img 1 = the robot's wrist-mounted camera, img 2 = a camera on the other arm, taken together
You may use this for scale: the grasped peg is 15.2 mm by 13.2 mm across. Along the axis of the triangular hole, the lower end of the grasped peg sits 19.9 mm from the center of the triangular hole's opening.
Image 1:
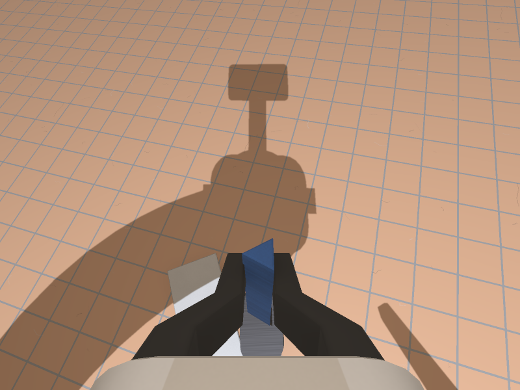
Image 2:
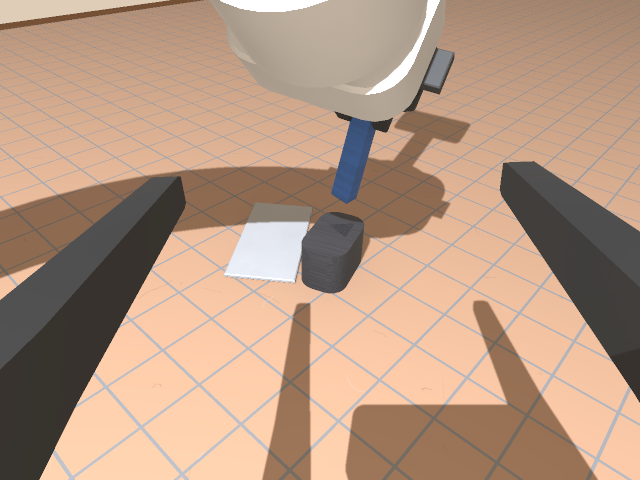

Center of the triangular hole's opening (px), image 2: [342, 228]
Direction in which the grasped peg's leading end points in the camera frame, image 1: [0.00, 0.67, 0.74]
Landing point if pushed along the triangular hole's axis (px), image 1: [264, 313]
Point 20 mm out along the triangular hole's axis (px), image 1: [262, 312]
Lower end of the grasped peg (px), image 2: [344, 199]

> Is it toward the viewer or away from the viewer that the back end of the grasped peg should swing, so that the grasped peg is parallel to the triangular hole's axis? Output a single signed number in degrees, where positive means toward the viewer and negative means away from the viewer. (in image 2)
14.3

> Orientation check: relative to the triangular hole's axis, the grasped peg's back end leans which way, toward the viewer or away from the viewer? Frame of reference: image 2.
Away
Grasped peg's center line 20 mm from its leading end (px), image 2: [353, 166]

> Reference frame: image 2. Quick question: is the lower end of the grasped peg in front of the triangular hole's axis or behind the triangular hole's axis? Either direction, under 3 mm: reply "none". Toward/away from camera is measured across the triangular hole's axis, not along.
none
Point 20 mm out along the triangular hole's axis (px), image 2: [344, 199]
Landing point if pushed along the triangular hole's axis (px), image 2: [342, 228]

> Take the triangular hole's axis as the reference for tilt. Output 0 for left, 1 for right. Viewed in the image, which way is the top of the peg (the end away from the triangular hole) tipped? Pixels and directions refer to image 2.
1

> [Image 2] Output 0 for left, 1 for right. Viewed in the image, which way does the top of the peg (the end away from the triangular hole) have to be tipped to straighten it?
0
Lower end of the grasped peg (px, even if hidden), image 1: [262, 312]
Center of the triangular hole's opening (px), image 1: [264, 313]

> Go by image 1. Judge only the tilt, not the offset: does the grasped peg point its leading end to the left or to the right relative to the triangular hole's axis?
Left

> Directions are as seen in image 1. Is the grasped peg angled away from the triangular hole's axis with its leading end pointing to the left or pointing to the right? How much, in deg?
5.5° left
